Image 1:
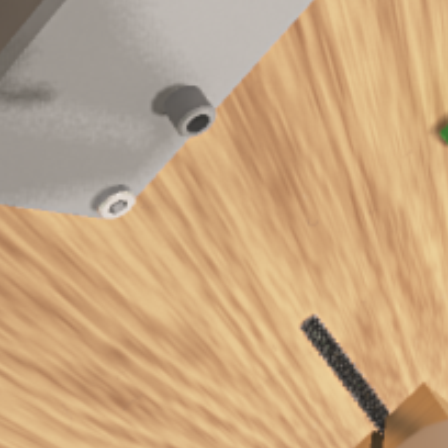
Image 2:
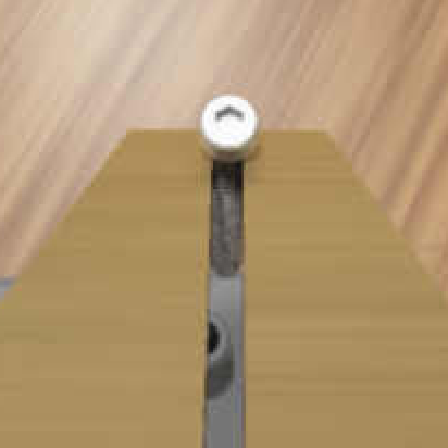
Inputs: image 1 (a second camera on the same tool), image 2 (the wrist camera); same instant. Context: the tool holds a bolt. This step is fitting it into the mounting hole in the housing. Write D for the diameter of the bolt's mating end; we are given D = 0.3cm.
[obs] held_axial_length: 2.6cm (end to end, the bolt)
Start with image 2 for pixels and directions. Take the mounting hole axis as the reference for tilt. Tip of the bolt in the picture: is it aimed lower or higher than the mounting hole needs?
lower

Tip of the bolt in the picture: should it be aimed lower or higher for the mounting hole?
higher

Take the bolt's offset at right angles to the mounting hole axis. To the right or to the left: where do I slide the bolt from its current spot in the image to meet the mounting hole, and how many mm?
To the left, 2.4 mm

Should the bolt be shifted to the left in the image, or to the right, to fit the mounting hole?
It should be shifted to the left.

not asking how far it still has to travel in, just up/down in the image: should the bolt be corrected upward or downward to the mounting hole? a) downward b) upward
b

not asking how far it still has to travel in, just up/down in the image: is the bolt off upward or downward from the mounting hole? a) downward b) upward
a
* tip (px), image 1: [307, 320]
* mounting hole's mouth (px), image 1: [198, 123]
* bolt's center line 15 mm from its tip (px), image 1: [380, 416]
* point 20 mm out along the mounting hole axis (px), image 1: [267, 226]
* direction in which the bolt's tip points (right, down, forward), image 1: [-0.63, -0.71, 0.32]
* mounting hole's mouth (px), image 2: [202, 337]
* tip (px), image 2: [225, 262]
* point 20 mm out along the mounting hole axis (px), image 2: [200, 293]
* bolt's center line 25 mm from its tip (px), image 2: [229, 126]
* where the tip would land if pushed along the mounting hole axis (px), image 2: [224, 344]
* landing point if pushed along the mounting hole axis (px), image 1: [184, 134]

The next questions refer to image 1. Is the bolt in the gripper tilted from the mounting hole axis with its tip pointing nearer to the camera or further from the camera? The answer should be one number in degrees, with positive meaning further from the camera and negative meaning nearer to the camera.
-8

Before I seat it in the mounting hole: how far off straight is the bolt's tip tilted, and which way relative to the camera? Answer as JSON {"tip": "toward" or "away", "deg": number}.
{"tip": "toward", "deg": 8}

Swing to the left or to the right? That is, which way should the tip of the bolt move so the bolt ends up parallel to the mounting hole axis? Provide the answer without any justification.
right
